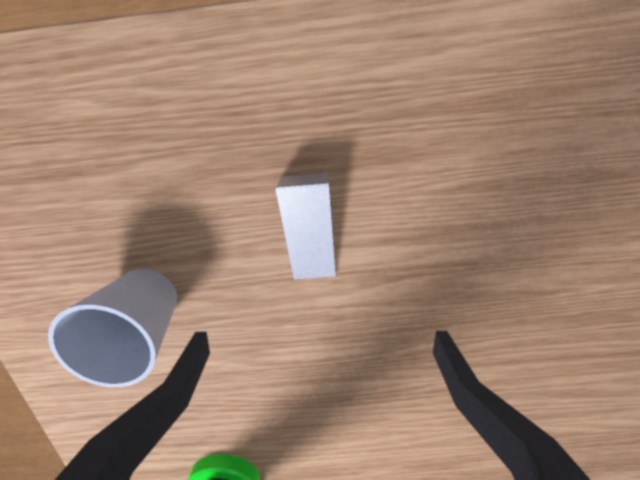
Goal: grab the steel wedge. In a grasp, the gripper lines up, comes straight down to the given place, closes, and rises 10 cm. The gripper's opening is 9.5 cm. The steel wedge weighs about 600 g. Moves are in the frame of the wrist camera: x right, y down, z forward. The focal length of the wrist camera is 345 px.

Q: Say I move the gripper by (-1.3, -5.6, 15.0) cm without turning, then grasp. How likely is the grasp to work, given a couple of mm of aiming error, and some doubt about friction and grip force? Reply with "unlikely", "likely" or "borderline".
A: likely

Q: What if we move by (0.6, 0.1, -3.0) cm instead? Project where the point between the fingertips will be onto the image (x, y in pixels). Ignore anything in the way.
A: (339, 373)

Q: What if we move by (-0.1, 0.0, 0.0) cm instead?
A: (318, 342)

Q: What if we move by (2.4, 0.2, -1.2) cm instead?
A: (383, 356)

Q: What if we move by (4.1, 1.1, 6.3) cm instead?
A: (389, 330)

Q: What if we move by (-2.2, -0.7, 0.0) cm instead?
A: (268, 324)

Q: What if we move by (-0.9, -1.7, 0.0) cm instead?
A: (300, 303)

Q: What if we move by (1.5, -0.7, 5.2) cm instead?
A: (346, 303)
